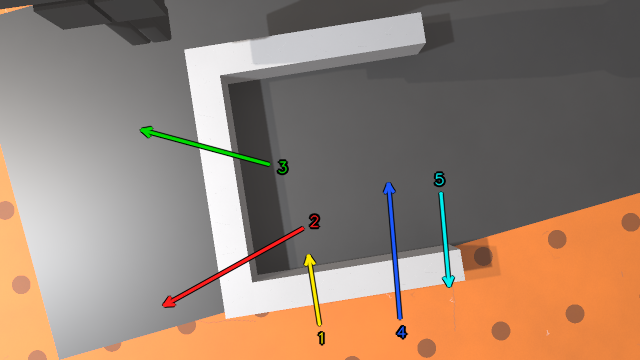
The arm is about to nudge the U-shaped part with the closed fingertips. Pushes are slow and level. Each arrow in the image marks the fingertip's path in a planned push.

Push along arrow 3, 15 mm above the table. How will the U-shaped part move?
It slides along with almost no turn.
